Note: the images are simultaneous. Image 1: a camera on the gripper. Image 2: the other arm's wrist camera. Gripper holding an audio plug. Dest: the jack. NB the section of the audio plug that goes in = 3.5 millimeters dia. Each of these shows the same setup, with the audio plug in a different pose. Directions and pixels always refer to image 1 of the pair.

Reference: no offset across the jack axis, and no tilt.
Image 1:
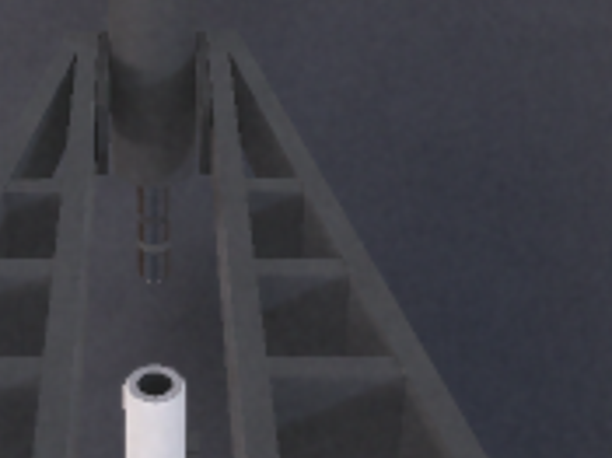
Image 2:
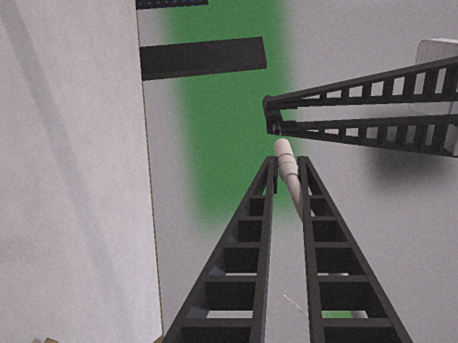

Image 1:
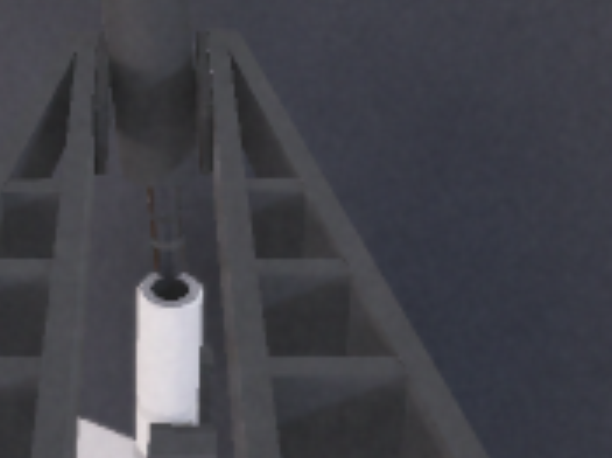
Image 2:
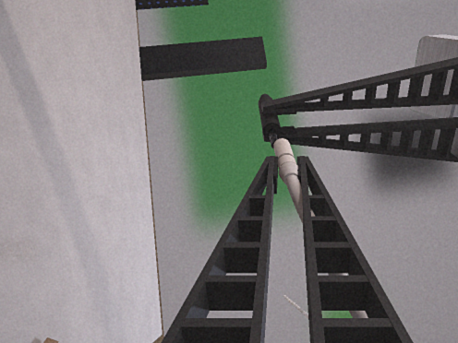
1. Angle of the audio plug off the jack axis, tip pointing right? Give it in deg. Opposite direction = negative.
+6
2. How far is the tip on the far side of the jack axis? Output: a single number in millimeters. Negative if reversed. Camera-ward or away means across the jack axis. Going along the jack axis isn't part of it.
+2.7

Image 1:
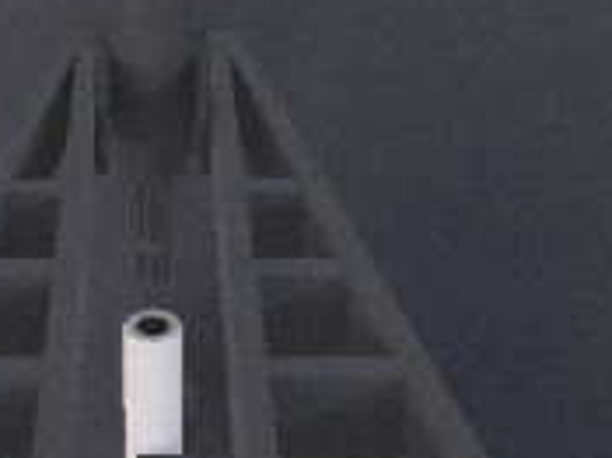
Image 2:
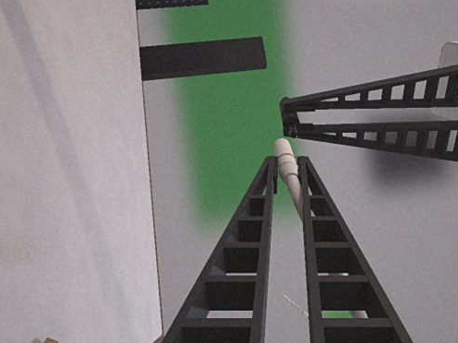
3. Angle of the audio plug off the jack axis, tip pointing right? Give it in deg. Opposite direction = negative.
0
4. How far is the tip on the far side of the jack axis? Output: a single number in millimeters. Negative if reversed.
-7.1

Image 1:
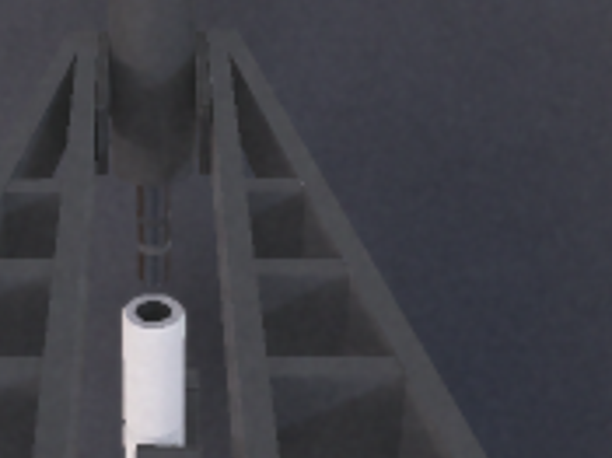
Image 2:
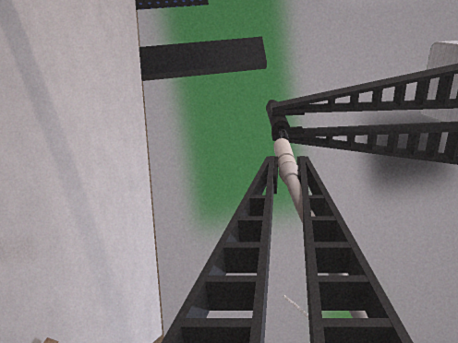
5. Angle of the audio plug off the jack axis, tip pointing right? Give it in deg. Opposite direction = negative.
0
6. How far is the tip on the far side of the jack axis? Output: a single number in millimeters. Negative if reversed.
-2.5

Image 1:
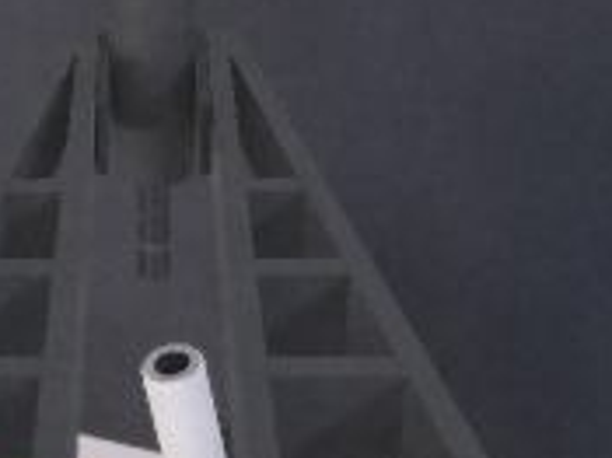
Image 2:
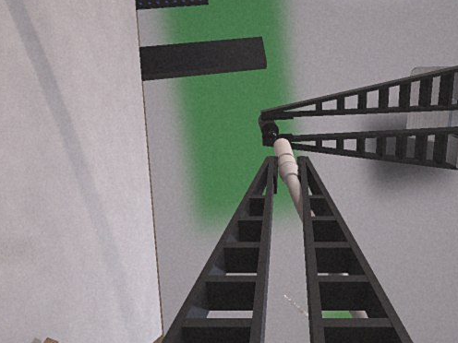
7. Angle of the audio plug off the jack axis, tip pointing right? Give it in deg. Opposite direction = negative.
-11
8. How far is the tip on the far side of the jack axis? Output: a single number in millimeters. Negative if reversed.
+2.7

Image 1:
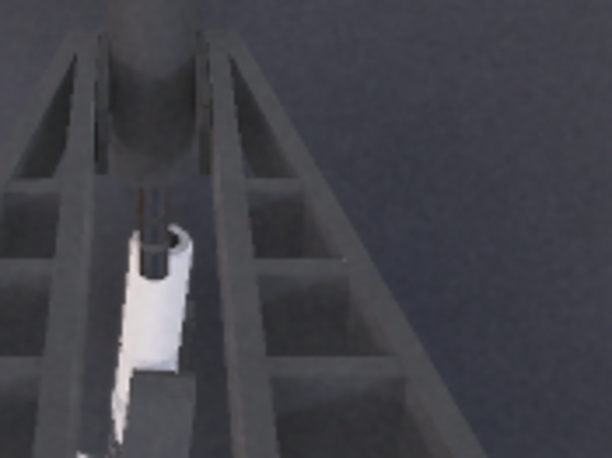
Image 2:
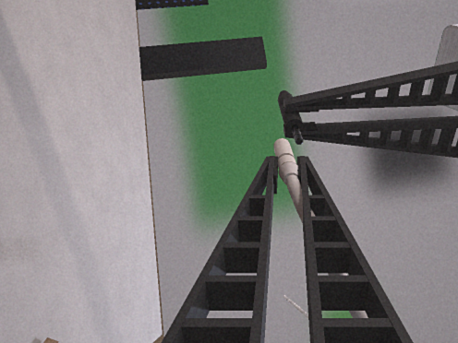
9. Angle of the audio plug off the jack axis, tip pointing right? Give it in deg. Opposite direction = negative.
+6
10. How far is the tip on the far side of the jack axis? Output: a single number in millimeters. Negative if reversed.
-7.9
